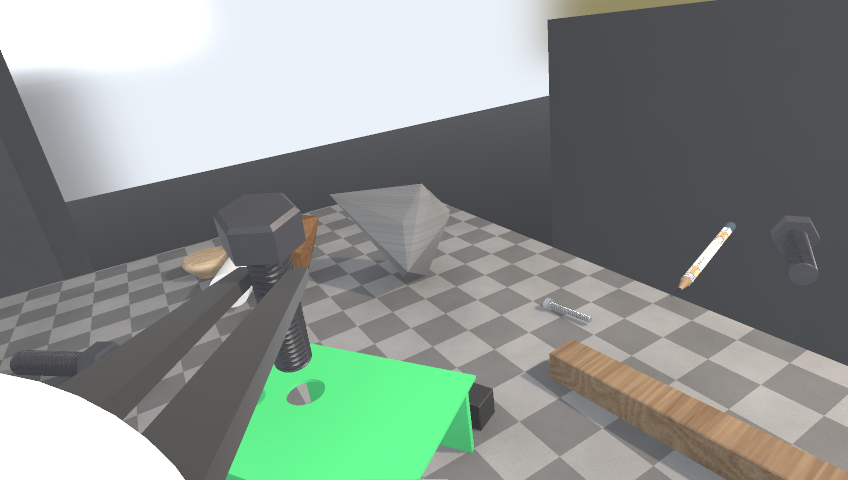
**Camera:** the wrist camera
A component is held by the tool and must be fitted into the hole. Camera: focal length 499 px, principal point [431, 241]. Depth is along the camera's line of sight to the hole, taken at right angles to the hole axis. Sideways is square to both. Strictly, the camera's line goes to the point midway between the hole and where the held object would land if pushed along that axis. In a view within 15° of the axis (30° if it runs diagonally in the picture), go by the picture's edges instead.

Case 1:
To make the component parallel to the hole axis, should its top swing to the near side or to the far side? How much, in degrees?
Far side, 12.9 degrees
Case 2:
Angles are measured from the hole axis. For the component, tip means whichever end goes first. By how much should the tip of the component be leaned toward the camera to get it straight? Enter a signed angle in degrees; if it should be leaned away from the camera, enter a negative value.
12.9°
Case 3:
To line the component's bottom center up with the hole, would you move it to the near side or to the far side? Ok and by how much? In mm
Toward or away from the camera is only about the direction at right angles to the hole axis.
Far side, 2.7 mm
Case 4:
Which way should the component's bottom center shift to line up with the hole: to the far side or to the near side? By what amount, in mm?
Far side, 2.7 mm
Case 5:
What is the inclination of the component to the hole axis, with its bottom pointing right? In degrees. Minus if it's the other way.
-0.8
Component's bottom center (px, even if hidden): [293, 358]
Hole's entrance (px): [305, 391]
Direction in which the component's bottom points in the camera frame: [0.01, 0.82, 0.57]
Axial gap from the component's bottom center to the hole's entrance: 19.8 mm
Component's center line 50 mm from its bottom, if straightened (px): [263, 249]
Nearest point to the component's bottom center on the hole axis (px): [295, 354]
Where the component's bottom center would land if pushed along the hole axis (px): [303, 396]
